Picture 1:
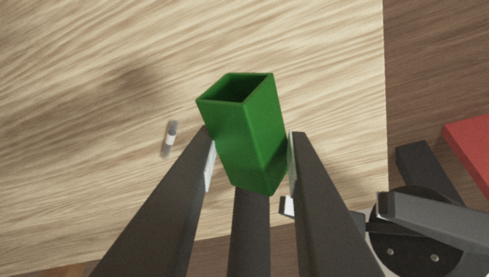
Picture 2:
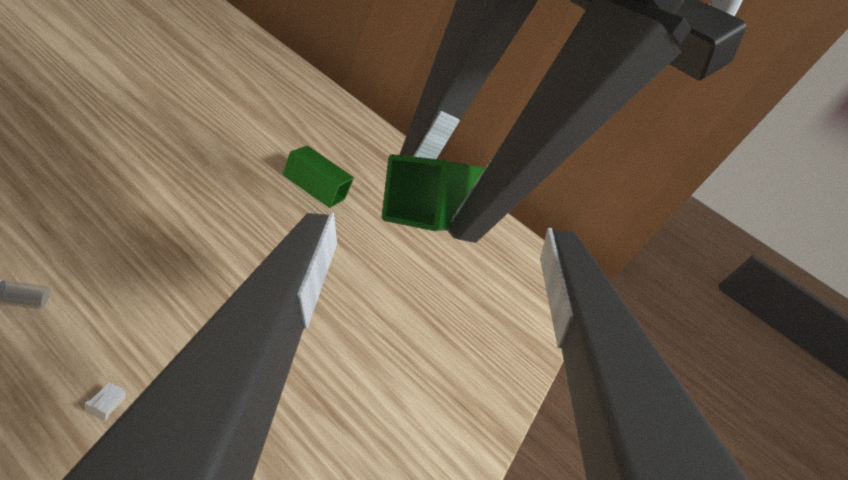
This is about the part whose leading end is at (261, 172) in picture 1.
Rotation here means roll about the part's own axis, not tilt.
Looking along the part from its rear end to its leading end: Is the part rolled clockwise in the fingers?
yes

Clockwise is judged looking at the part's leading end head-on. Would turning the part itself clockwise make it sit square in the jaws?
yes

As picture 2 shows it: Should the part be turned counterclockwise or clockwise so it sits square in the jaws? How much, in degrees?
27.9 degrees clockwise

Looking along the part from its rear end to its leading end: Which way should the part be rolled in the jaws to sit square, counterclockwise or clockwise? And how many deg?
27.9 degrees counterclockwise
